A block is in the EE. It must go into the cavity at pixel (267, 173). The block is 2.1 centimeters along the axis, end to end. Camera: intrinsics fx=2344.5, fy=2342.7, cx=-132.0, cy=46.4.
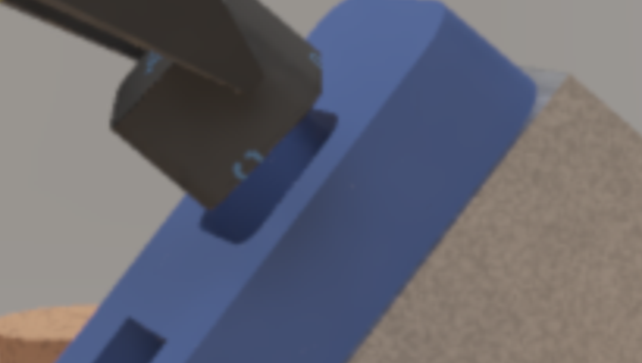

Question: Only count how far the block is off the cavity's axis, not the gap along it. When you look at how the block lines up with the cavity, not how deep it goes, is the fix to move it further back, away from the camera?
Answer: Yes
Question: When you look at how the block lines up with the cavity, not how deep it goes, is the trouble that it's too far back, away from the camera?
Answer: No
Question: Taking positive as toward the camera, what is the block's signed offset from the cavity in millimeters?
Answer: +34.1 mm
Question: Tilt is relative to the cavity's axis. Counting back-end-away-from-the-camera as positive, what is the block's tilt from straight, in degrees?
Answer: 7 degrees
